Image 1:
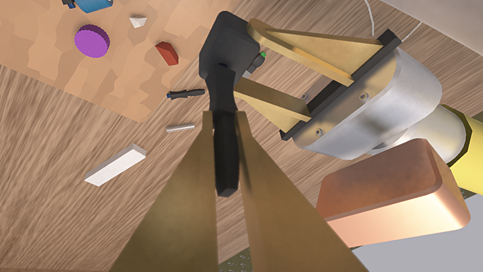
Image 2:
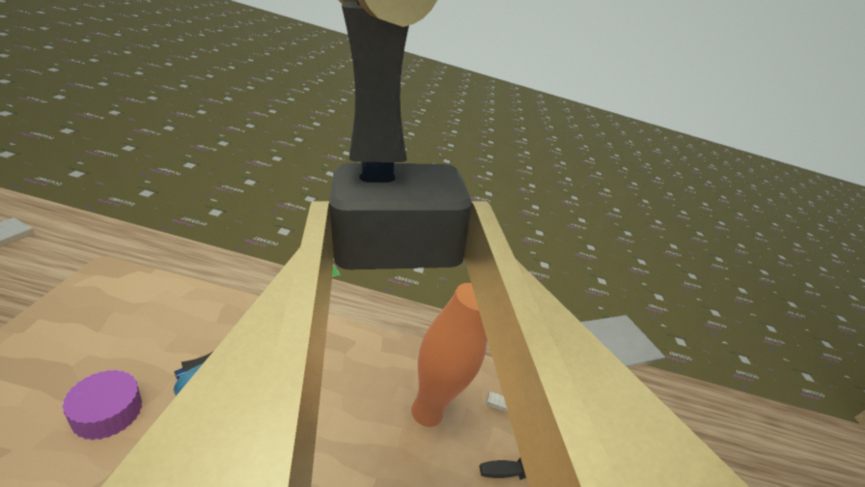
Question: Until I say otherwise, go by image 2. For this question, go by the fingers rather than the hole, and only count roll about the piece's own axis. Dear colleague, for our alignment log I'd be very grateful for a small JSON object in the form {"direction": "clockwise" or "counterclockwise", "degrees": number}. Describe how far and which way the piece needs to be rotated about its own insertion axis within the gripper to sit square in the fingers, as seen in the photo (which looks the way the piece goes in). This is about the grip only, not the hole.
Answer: {"direction": "counterclockwise", "degrees": 24}
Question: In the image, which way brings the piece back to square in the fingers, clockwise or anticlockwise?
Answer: anticlockwise
